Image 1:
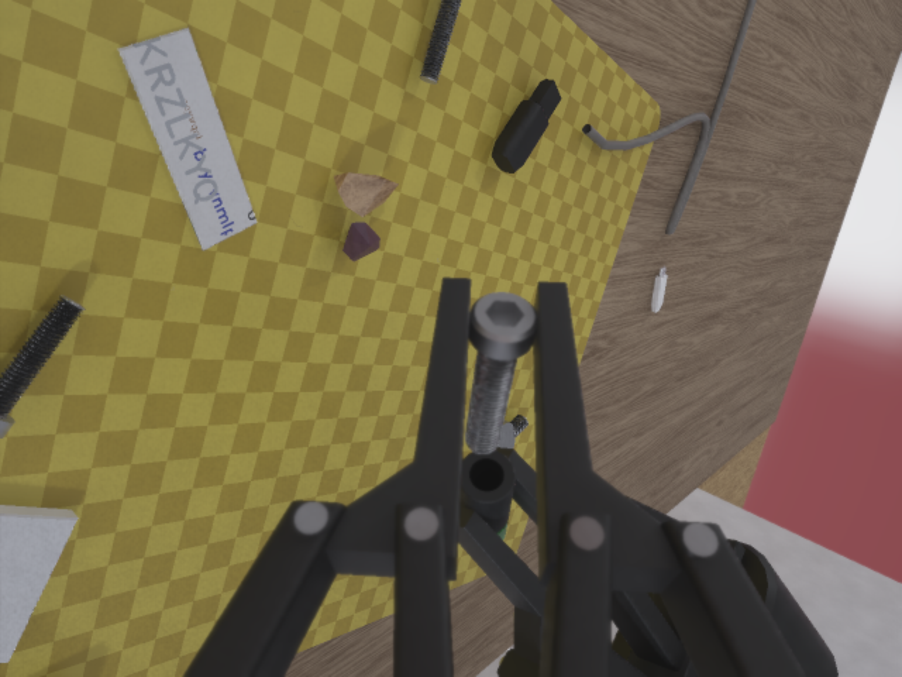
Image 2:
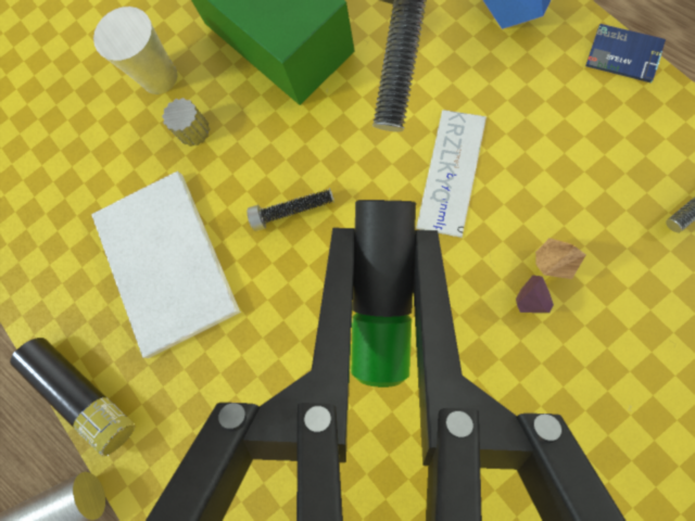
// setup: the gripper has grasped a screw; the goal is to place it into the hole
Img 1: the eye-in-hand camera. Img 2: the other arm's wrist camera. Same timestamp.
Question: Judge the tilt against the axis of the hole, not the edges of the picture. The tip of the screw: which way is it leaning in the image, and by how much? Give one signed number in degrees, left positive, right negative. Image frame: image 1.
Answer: 4°
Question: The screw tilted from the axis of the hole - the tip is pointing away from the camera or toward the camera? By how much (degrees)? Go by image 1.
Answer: 7° toward
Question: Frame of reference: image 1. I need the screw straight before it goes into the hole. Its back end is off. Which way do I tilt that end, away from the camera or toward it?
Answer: Toward the camera.
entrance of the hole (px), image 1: (486, 474)
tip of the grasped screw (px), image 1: (481, 440)
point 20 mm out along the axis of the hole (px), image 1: (489, 440)
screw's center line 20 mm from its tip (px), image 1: (491, 388)
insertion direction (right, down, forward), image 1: [0.01, 0.56, 0.83]
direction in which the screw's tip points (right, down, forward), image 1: [-0.06, 0.65, 0.75]
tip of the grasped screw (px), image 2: (388, 128)
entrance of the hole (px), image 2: (385, 200)
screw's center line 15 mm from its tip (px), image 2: (399, 64)
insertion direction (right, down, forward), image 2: [-0.02, 1.00, 0.09]
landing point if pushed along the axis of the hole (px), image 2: (385, 201)
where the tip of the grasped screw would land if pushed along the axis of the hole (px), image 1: (480, 470)
